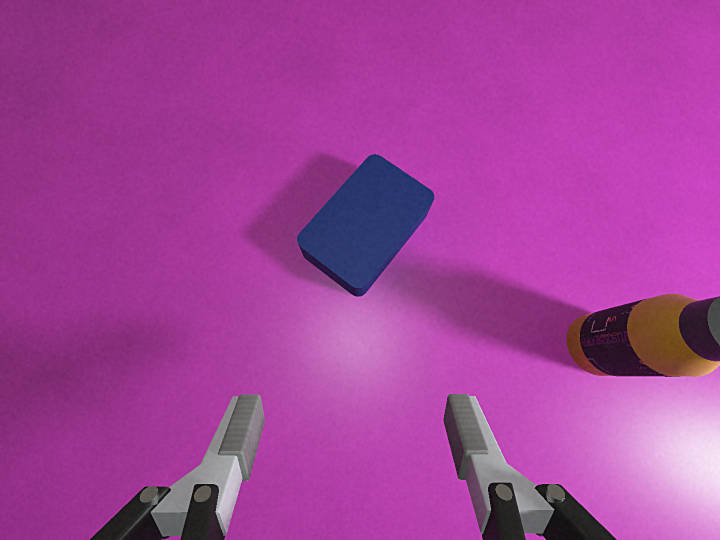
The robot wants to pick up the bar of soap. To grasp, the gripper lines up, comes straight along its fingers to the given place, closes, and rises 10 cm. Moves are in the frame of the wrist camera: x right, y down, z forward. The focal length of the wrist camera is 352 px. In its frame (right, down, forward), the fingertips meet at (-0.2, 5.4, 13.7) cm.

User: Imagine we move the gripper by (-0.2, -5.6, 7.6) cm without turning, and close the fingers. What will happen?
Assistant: The fingers miss it, and close on air.
